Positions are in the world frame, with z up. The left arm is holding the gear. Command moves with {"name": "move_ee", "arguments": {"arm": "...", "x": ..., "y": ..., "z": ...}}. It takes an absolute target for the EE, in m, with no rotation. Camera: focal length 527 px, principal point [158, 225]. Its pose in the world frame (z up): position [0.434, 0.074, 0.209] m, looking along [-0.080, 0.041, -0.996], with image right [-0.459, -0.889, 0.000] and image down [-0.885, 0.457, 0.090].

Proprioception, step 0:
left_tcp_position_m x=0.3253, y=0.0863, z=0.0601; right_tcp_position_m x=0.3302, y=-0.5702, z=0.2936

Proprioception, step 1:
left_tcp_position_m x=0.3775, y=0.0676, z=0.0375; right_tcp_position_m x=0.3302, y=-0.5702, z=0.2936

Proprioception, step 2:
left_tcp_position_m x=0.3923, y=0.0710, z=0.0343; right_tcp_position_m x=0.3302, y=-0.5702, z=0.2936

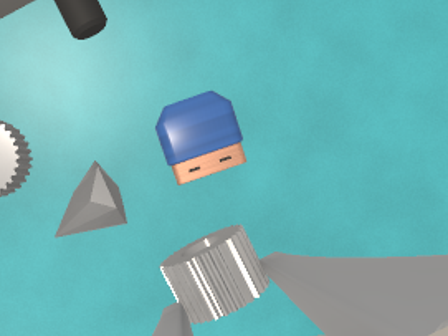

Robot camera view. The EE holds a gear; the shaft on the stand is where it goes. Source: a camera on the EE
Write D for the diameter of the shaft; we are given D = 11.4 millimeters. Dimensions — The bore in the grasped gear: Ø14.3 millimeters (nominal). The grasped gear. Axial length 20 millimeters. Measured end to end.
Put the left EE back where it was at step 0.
{"name": "move_ee", "arguments": {"arm": "left", "x": 0.3253, "y": 0.0863, "z": 0.0601}}
